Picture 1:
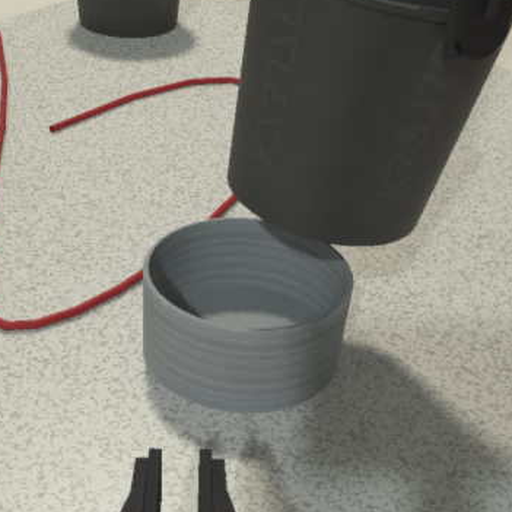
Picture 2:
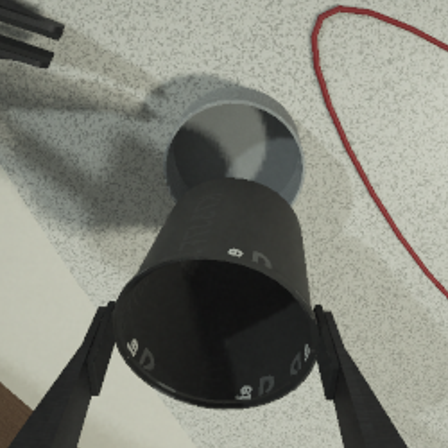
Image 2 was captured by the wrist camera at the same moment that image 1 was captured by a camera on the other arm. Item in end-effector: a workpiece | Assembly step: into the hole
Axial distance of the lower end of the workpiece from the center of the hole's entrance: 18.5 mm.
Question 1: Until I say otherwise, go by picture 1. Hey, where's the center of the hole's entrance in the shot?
(248, 268)
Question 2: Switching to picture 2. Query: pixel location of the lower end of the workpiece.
(233, 238)
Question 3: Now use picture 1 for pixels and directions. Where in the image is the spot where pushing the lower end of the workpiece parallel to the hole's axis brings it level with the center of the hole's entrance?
(313, 252)
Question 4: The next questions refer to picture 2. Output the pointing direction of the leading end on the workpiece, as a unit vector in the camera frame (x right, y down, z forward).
[0.12, -0.61, 0.79]
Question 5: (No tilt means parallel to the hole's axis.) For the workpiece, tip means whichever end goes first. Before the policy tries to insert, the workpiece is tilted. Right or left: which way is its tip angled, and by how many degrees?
Right, 3 degrees
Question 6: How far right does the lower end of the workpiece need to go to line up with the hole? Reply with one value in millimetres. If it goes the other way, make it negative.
-2.4
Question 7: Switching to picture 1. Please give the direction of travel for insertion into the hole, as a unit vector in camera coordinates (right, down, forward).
[-0.04, 0.75, 0.66]
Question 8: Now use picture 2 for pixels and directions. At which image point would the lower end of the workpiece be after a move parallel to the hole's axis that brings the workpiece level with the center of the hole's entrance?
(235, 218)
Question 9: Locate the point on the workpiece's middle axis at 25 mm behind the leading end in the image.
(226, 277)
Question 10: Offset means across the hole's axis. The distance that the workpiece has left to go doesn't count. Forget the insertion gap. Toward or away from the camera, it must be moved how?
Toward the camera
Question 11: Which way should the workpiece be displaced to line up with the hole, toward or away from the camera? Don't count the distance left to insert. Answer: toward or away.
toward
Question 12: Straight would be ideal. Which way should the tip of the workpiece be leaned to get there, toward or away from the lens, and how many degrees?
Away from the lens, 6°
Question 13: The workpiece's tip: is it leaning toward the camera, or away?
toward
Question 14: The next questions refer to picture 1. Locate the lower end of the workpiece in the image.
(323, 192)
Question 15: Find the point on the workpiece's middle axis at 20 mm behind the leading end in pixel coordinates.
(343, 121)
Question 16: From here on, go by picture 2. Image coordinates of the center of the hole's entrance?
(234, 170)
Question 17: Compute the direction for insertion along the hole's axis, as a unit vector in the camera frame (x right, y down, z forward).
[0.06, -0.52, 0.85]
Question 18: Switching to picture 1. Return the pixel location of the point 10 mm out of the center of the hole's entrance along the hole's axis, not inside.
(251, 236)
